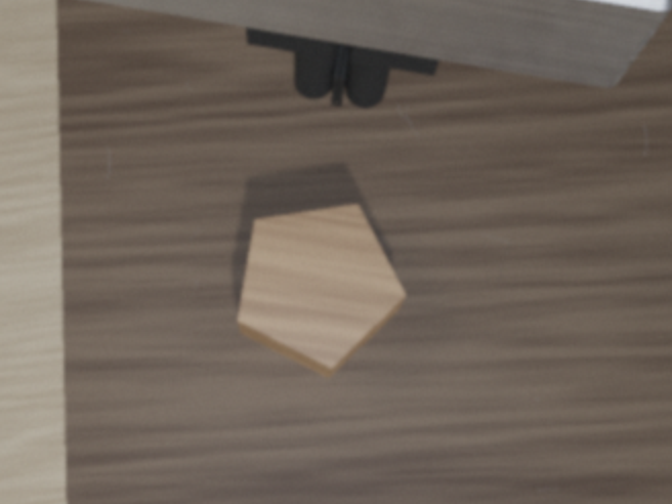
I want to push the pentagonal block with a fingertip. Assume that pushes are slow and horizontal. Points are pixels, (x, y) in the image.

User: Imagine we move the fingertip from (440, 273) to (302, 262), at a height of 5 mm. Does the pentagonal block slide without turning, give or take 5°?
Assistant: No.
